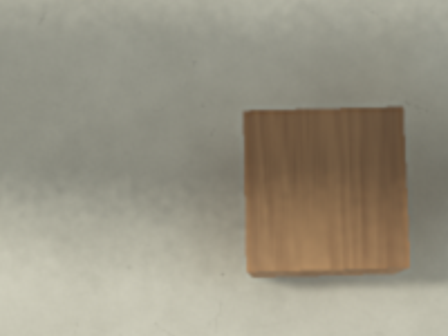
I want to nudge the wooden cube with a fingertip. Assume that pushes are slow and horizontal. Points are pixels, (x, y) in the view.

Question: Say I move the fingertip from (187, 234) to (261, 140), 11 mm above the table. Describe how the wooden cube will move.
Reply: It slides, and turns clockwise by about 20° (seen from above).
